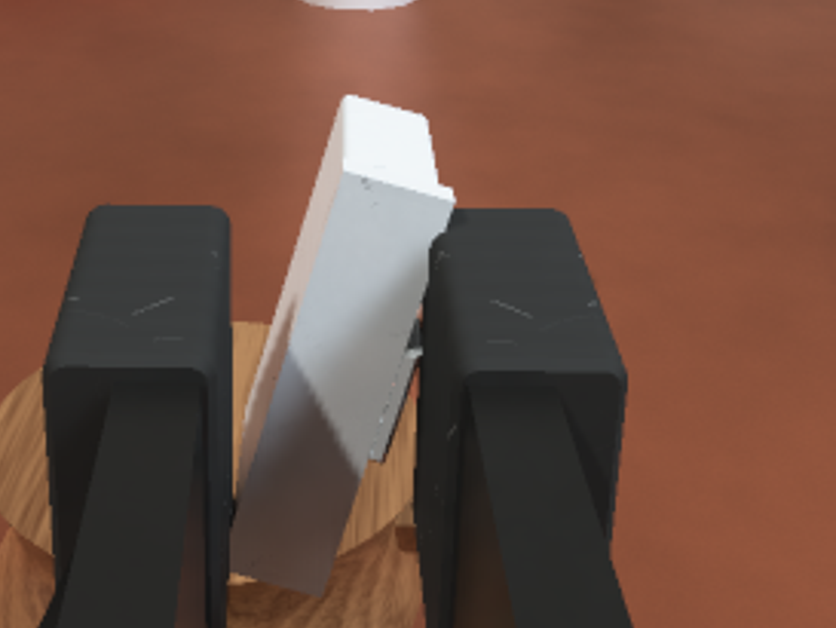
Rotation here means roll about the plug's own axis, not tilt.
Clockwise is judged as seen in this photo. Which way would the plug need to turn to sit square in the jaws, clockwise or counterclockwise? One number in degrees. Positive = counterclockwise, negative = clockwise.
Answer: 15
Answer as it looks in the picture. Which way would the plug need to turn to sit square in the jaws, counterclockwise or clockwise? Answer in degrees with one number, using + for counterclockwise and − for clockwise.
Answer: 15
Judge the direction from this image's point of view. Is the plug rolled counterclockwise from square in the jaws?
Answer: No
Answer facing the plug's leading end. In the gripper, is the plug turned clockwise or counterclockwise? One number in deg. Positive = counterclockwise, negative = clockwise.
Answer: 15
